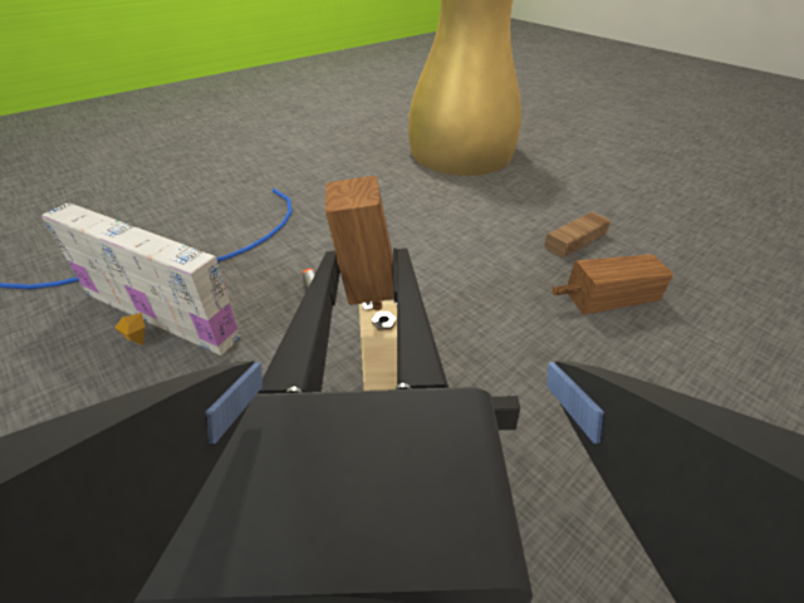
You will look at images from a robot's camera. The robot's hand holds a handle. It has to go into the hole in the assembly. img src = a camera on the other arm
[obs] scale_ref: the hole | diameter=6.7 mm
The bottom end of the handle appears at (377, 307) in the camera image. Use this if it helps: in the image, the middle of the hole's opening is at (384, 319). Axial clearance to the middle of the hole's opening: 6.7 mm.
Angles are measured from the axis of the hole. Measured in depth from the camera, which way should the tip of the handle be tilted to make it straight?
Toward the camera

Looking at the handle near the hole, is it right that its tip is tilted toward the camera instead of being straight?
No

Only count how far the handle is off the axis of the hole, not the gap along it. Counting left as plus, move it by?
-3.4 mm

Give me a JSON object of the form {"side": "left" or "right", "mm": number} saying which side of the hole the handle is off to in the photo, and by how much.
{"side": "left", "mm": 3.4}

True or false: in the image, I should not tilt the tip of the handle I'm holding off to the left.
False

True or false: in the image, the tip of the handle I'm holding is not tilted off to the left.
True

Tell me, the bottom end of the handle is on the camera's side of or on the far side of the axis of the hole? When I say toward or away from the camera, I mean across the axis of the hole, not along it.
Far side

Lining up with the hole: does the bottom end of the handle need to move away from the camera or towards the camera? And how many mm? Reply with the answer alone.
2.7 mm towards
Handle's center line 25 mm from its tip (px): (370, 274)
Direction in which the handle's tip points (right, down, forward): [0.11, 0.67, 0.73]
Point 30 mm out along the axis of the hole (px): (383, 277)
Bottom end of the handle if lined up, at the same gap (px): (383, 310)
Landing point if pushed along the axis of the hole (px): (378, 316)
